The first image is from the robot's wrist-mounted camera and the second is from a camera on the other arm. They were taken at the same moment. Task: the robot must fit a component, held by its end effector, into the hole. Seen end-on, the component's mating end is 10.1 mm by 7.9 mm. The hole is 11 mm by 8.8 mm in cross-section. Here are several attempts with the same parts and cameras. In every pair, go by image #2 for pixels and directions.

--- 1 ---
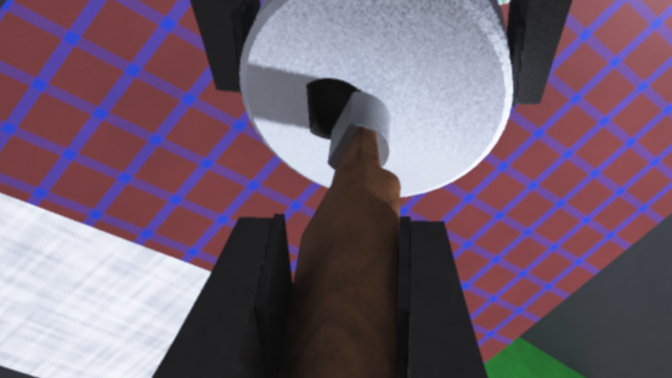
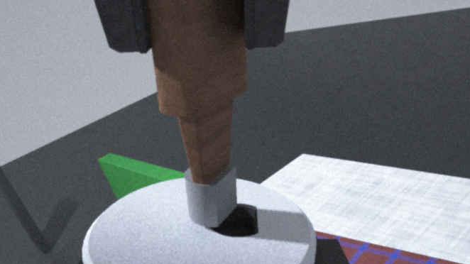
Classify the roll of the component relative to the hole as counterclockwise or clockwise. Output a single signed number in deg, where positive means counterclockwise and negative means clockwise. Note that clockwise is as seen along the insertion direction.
-25.6
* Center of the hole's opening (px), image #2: [237, 219]

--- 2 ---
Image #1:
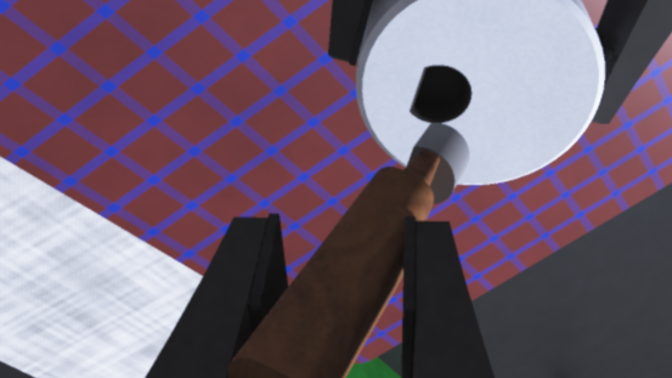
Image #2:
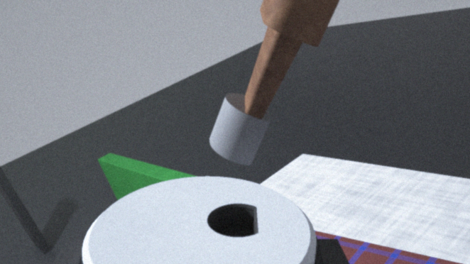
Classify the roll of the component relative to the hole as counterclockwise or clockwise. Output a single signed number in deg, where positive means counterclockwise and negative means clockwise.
-0.2
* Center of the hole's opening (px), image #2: [237, 219]

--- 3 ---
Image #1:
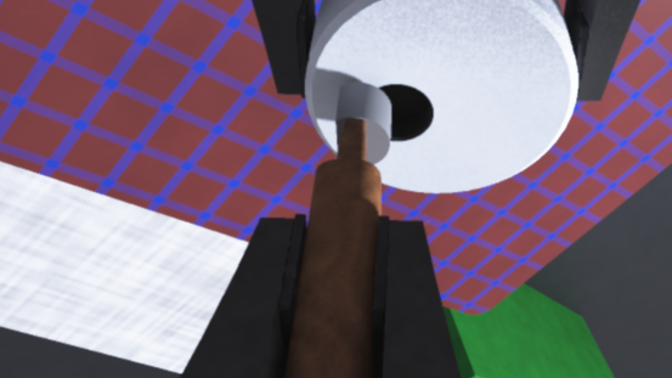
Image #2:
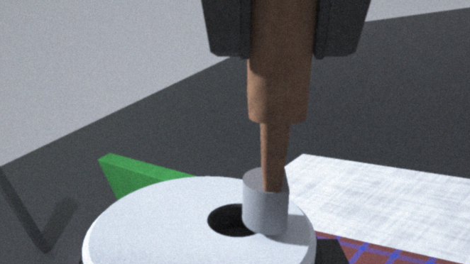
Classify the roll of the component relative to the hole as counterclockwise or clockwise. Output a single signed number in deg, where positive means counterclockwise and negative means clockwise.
0.0
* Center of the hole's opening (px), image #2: [237, 219]

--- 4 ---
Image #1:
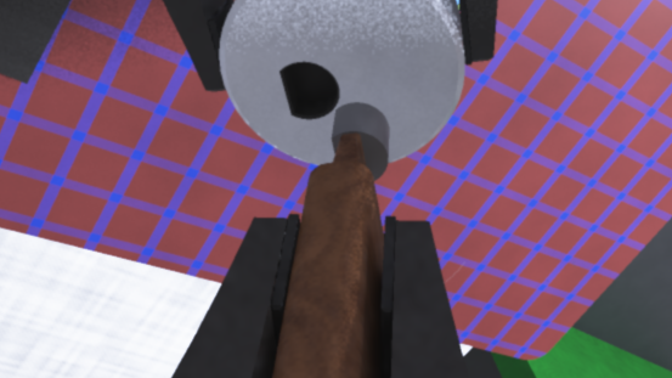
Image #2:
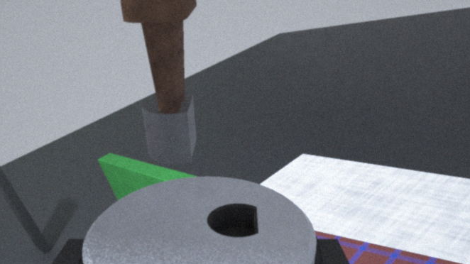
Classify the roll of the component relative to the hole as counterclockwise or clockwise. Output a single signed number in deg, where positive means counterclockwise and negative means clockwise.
-1.0
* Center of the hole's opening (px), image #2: [237, 219]
